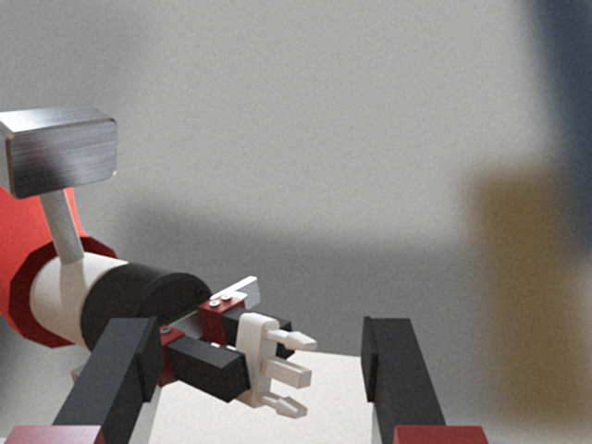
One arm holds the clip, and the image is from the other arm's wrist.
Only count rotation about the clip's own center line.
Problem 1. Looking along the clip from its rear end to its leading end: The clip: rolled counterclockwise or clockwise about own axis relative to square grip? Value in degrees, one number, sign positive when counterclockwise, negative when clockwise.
23
